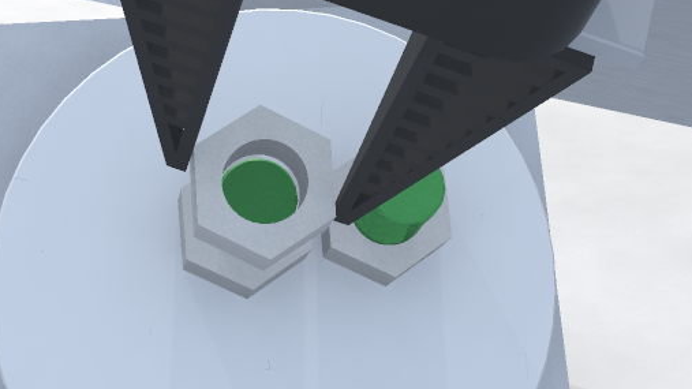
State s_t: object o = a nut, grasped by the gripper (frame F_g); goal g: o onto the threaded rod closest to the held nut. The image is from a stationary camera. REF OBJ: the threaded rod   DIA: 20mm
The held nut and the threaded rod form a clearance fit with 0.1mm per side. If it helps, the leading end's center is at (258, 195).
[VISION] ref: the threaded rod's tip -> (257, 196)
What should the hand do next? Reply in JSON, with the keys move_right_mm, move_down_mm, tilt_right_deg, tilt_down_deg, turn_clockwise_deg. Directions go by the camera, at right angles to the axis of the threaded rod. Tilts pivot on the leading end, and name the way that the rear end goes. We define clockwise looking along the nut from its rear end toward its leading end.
{"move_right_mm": 0.0, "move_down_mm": 0.0, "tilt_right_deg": 0, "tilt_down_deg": 0, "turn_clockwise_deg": 0}
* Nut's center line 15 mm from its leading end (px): (264, 182)
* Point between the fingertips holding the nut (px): (260, 188)
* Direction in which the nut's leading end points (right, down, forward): [-0.24, 0.27, 0.93]
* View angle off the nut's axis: 12.4°
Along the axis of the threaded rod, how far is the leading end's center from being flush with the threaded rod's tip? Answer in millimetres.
Can't tell exactly when looking along the axis: roughly 0 to 27 mm. A look from the side would settle it.
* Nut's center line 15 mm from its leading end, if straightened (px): (264, 182)
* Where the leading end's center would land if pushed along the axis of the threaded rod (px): (257, 196)
